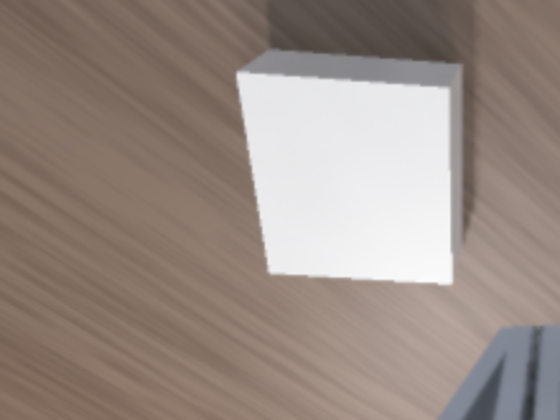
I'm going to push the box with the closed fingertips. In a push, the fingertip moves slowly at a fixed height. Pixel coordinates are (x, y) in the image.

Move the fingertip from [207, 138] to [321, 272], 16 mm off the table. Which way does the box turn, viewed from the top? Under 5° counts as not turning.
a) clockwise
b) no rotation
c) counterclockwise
c
